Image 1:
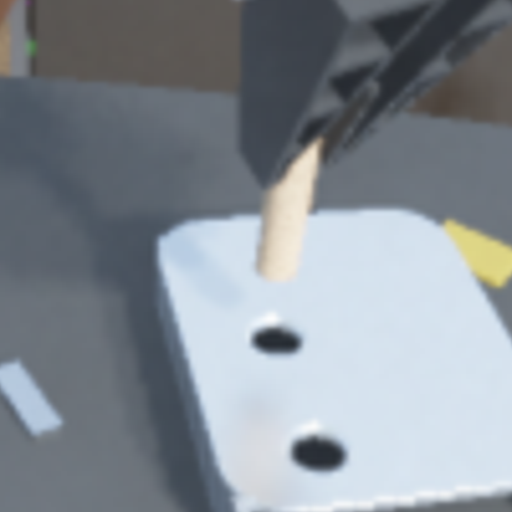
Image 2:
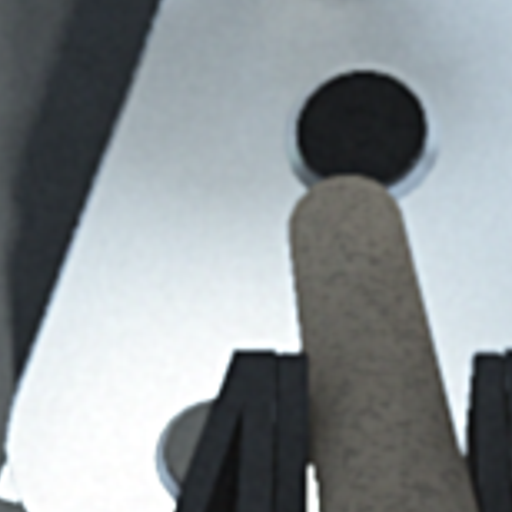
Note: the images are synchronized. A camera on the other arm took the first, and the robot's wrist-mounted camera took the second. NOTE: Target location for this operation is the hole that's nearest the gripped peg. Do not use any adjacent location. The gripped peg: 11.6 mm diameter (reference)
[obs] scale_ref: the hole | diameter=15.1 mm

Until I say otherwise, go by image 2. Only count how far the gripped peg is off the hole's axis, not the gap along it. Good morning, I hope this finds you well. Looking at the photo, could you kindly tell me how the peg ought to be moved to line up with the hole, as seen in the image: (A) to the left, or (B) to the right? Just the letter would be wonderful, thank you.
B
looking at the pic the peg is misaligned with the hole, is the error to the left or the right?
to the left
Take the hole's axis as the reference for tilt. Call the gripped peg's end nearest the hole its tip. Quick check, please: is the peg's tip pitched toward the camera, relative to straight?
Yes
